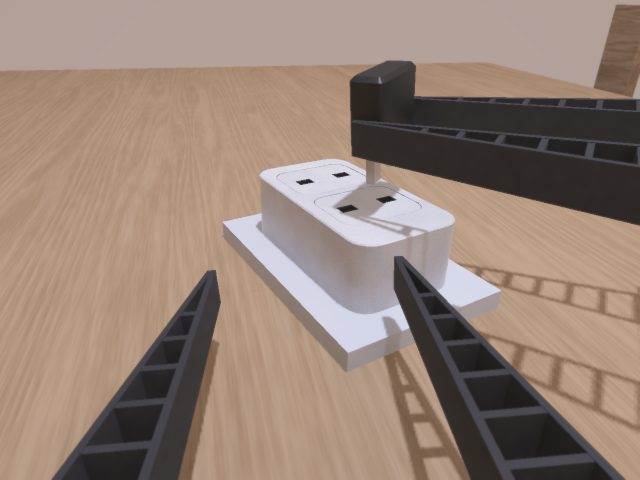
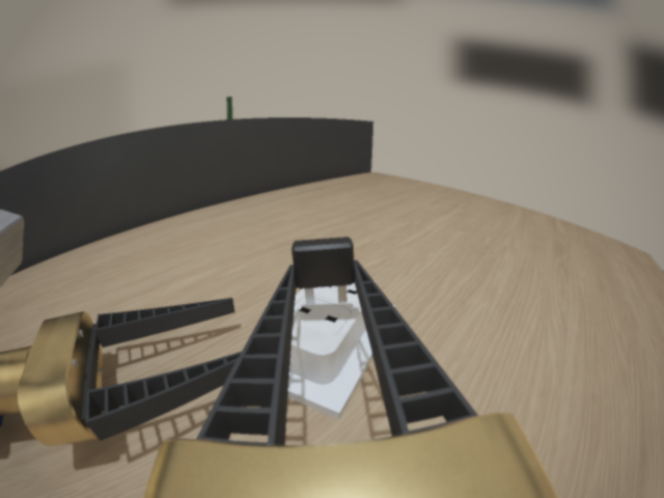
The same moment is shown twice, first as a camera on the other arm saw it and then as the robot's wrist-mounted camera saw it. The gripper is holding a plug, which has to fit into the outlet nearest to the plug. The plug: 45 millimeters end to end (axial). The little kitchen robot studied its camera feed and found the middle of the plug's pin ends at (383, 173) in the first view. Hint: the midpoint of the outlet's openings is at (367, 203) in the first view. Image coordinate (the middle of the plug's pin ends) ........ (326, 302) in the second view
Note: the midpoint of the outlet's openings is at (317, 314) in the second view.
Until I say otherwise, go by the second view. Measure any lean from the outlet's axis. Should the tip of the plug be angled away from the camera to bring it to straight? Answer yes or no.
yes
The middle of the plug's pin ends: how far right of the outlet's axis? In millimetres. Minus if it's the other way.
6.3
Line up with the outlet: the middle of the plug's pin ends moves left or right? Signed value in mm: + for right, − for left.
-6.3
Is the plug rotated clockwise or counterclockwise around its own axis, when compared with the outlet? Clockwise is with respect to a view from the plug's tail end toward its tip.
Counterclockwise
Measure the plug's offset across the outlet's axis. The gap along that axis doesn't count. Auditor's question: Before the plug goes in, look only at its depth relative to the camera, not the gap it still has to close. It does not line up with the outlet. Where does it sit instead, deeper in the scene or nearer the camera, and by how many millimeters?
Nearer the camera, 3.9 mm
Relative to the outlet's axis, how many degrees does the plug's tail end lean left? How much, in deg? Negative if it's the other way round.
4
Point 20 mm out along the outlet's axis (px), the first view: (370, 161)
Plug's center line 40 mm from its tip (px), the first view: (384, 81)
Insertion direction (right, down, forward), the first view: [-0.01, 0.89, 0.46]
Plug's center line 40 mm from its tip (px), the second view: (322, 249)
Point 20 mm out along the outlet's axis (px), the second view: (317, 292)
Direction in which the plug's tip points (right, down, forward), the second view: [0.05, 0.92, 0.40]
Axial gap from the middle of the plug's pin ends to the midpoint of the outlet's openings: 13.8 mm
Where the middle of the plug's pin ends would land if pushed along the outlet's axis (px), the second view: (326, 317)
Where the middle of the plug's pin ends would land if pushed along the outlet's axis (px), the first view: (380, 201)
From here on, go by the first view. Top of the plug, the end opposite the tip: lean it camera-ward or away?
Away
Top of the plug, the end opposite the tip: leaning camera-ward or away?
Camera-ward
